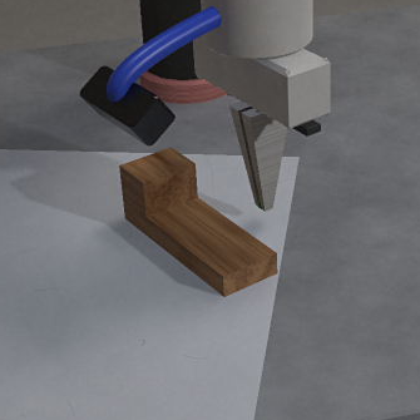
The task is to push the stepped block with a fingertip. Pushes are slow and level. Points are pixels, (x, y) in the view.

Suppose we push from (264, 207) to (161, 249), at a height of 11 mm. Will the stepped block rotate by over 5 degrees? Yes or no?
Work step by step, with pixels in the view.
In the view, it goes mostly left.
The center of mass is at (185, 218). Projected to the push's height, it's at (186, 223).
The push's line passes below the center of mass.
Pushing left, below the center of mass, turns it clockwise.
Answer: Yes
